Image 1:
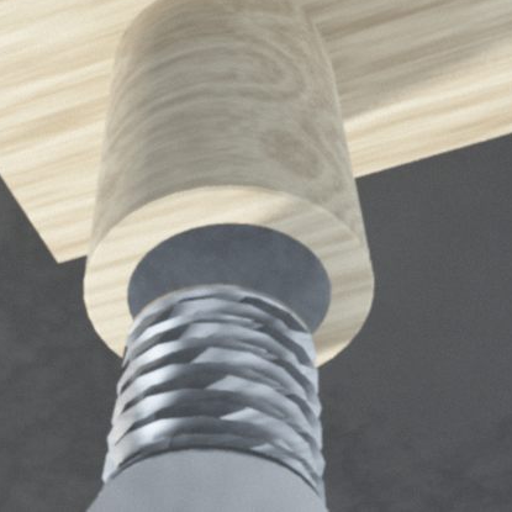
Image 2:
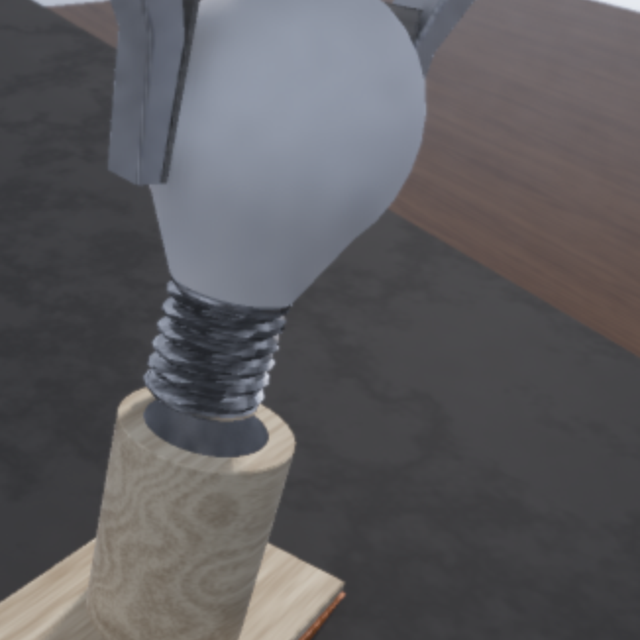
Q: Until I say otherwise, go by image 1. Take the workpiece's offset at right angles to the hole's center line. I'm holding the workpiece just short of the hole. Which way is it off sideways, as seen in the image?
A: Left.

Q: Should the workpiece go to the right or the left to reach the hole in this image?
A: The right

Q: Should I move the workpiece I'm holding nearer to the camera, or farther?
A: I should move it nearer.

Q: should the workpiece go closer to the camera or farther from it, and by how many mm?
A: closer to the camera, 4.7 mm

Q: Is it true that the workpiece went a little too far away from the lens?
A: Yes

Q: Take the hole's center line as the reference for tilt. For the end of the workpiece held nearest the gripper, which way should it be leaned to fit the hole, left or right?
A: right
